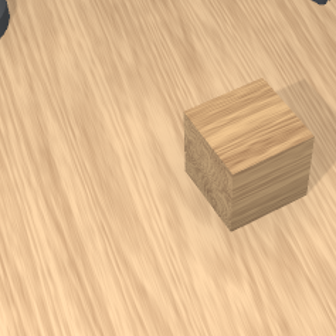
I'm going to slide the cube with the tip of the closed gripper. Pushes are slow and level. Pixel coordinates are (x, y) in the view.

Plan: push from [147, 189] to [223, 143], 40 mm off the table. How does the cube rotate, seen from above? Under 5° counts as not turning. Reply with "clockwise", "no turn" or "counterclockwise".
clockwise

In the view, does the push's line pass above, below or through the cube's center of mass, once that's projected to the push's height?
Above it

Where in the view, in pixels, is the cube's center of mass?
[246, 154]

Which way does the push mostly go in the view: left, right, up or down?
right
